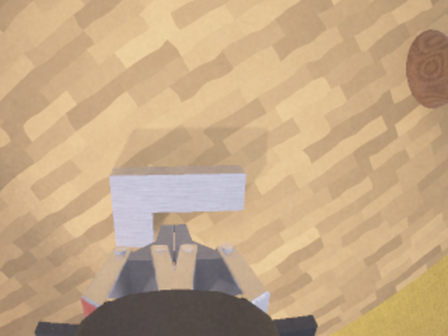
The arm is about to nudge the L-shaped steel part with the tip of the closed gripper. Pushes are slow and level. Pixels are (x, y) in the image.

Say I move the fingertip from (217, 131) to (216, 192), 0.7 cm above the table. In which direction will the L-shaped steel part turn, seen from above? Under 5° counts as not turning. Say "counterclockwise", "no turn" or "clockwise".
clockwise
